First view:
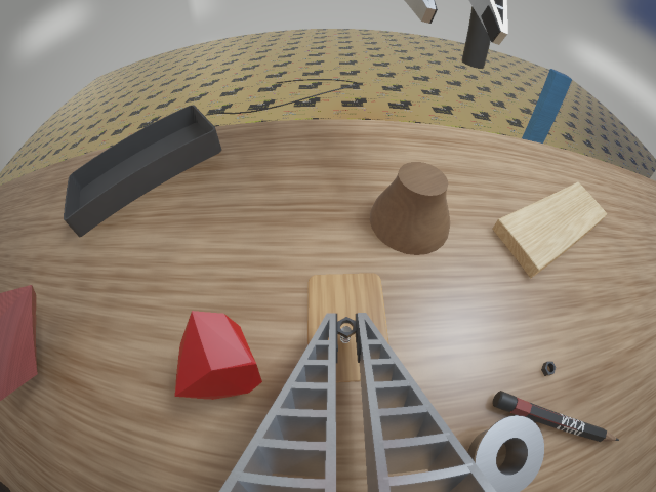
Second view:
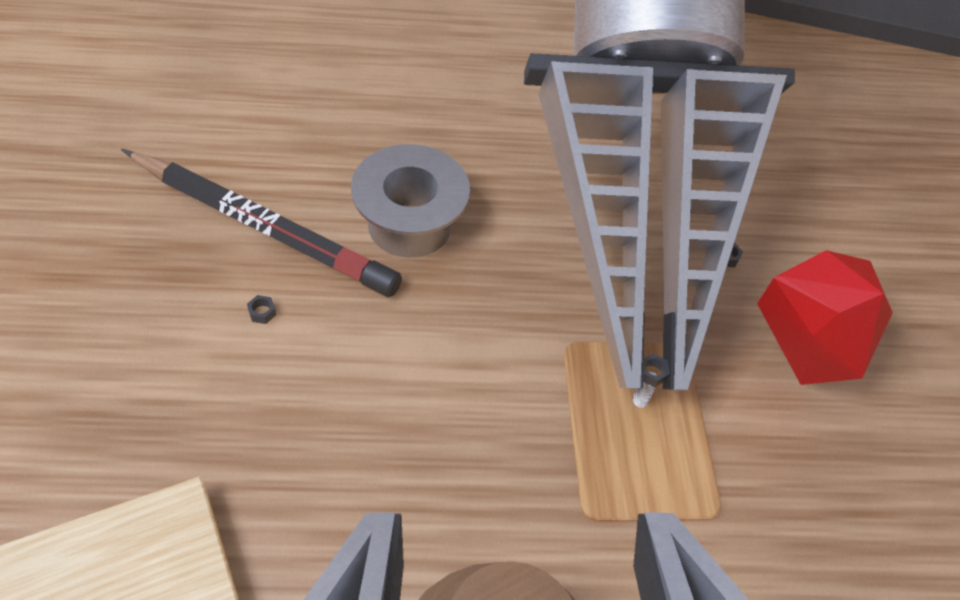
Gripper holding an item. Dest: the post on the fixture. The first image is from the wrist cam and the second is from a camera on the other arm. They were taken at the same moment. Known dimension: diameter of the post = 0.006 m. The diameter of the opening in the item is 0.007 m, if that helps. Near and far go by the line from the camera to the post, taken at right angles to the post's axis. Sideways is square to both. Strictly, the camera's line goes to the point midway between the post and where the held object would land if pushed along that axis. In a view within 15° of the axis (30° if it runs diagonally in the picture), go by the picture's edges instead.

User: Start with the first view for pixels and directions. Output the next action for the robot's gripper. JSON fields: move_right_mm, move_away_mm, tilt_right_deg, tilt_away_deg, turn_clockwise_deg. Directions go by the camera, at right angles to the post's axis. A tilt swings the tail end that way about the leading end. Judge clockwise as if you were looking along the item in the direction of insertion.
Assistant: {"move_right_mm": 0.0, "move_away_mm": 0.0, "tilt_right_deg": 0, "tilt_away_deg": 0, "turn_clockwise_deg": 0}
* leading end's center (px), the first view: (346, 329)
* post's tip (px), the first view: (346, 330)
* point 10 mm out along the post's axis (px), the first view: (347, 324)
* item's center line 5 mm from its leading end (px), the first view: (346, 326)
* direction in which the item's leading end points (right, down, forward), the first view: [0.00, 0.57, 0.82]
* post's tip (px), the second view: (650, 378)
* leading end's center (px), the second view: (651, 374)
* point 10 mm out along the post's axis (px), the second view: (656, 363)
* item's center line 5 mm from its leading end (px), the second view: (655, 366)
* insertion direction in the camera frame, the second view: [-0.07, 0.58, 0.81]
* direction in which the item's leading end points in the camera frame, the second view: [-0.08, 0.58, 0.81]
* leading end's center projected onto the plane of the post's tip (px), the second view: (650, 378)
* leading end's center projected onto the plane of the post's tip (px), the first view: (346, 330)
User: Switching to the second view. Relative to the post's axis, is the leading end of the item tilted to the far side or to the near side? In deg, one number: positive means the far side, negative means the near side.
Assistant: 0.0
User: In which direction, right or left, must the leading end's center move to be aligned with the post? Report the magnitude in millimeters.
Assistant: 0.0 mm
